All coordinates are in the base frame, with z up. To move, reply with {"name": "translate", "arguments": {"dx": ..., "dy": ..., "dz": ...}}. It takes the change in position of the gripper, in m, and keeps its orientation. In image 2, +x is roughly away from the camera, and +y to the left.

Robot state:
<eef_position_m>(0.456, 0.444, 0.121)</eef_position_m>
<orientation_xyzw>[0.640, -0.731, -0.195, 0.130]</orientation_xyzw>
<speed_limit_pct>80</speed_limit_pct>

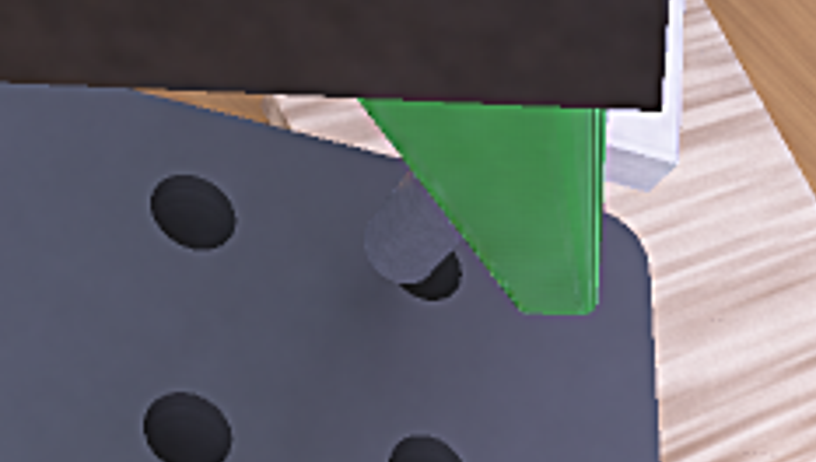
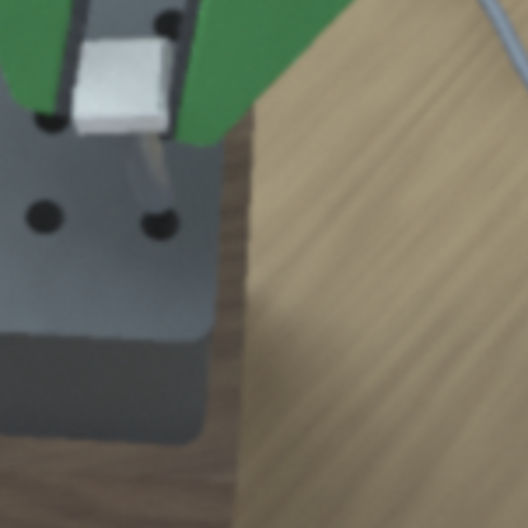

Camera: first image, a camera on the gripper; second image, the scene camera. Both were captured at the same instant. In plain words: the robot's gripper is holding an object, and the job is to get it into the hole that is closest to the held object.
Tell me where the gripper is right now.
(0.456, 0.444, 0.121)
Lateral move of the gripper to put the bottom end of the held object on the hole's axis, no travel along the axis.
{"name": "translate", "arguments": {"dx": -0.002, "dy": -0.001, "dz": 0.000}}
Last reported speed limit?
80%
